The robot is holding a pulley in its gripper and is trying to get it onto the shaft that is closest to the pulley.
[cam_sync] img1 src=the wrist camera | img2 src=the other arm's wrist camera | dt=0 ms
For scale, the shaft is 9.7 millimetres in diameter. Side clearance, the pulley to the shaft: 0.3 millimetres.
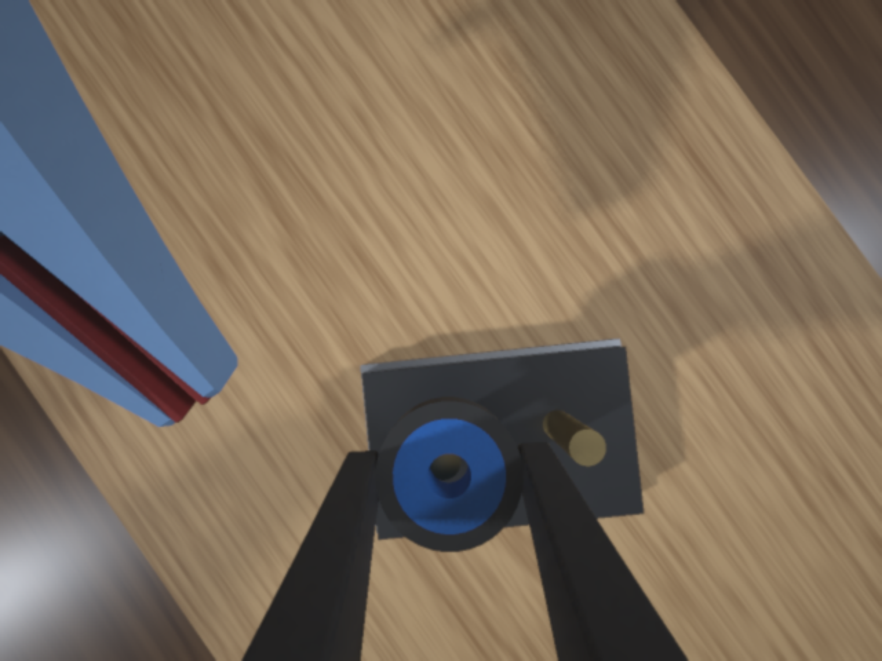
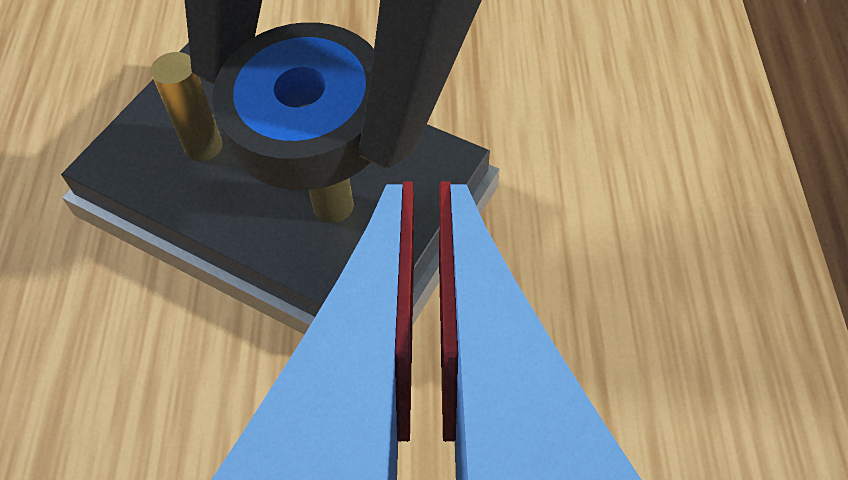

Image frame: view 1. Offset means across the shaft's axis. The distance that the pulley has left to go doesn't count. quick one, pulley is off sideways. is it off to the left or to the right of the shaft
to the right
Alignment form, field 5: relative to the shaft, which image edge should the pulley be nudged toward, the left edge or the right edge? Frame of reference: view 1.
Left edge
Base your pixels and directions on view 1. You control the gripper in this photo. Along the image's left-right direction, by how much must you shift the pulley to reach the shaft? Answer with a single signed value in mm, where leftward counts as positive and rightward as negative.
+1.5 mm
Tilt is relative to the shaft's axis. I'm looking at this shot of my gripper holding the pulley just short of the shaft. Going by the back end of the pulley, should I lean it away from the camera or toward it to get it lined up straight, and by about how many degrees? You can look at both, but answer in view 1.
Away from the camera, 3°
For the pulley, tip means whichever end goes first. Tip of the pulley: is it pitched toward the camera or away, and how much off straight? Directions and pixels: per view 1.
Away, 3°
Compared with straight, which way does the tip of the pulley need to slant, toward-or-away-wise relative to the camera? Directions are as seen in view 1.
Toward the camera
